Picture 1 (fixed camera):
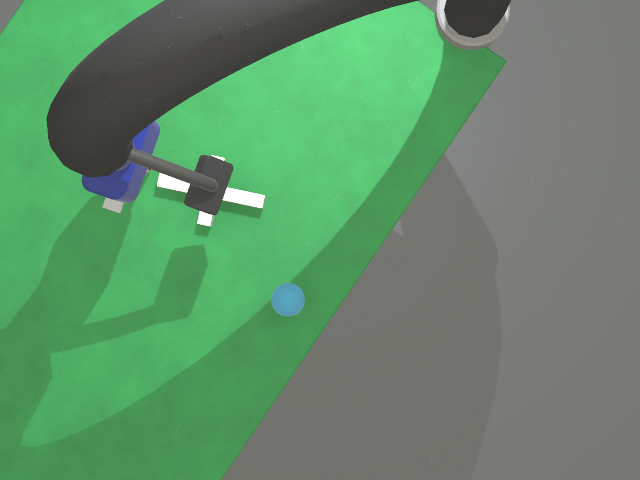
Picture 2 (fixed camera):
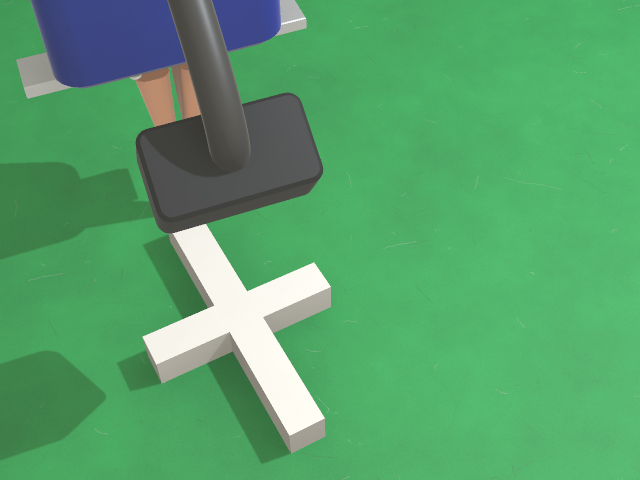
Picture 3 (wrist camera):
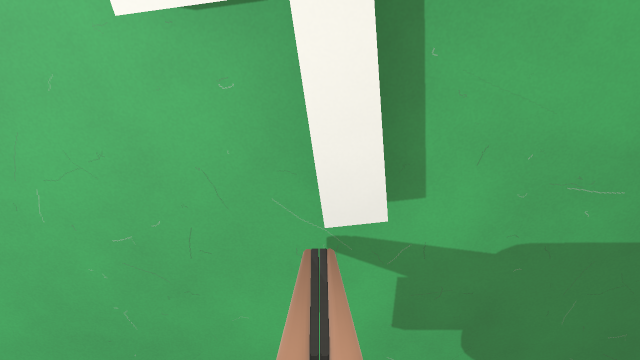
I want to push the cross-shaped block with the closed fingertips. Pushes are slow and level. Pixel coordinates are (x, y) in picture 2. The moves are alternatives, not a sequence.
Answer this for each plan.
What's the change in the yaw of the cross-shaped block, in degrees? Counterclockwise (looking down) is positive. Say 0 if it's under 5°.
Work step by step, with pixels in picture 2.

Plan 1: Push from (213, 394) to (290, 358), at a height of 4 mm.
Center of mass: (239, 321)
Looking along the push, its line passes 27 mm right of the center of mass.
Pushing on the right turns it counterclockwise.
Answer: 22

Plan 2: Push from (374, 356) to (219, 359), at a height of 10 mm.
Center of mass: (239, 321)
Looking along the push, its line passes 22 mm left of the center of mass.
Pushing on the left turns it clockwise.
Answer: -27

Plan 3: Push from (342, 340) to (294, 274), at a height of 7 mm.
Center of mass: (239, 321)
Looking along the push, its line passes 35 mm right of the center of mass.
Pushing on the right turns it counterclockwise.
Answer: 22

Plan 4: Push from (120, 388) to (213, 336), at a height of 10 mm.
Center of mass: (239, 321)
Looking along the push, its line passes 1 mm right of the center of mass.
That leaves almost no lever to turn it.
Answer: 0

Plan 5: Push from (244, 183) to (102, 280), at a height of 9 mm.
Center of mass: (239, 321)
Looking along the push, its line passes 63 mm right of the center of mass.
Pushing on the right turns it counterclockwise.
Answer: 34
